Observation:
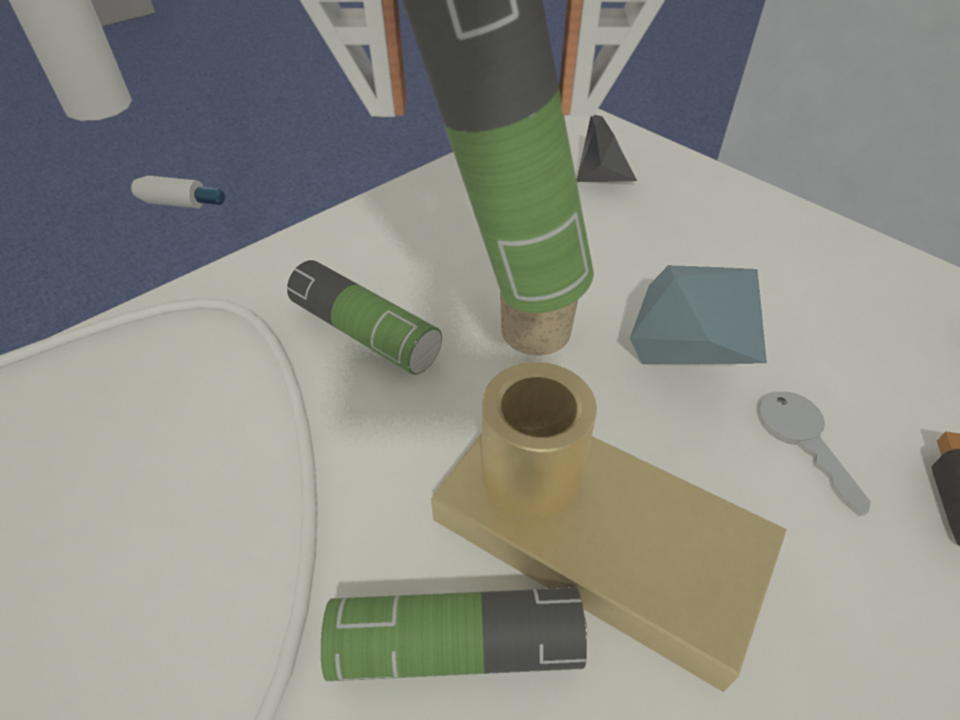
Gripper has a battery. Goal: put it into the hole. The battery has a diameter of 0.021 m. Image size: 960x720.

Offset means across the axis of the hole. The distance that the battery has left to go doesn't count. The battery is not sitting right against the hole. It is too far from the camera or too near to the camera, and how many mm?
Too near to the camera, by 3.6 mm.
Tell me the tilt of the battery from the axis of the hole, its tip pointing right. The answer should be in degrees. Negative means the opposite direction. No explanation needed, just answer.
15
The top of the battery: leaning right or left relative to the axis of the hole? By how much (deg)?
Left, 15°
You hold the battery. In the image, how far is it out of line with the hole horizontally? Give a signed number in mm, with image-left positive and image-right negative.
+1.3 mm
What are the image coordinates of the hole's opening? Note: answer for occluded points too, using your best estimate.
(539, 403)
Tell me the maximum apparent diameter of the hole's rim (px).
77 px
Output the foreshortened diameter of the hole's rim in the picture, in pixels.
60 px
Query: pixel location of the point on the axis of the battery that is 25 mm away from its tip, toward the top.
(521, 185)
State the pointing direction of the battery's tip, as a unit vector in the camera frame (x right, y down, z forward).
[0.27, 0.66, 0.70]
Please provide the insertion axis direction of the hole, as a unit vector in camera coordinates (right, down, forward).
[0.00, 0.68, 0.73]
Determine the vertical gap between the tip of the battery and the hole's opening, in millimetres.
47.4 mm
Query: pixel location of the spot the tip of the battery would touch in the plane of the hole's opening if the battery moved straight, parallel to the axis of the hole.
(533, 412)
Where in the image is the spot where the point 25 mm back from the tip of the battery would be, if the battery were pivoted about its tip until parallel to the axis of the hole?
(556, 181)
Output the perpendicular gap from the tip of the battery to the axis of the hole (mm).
3.8 mm
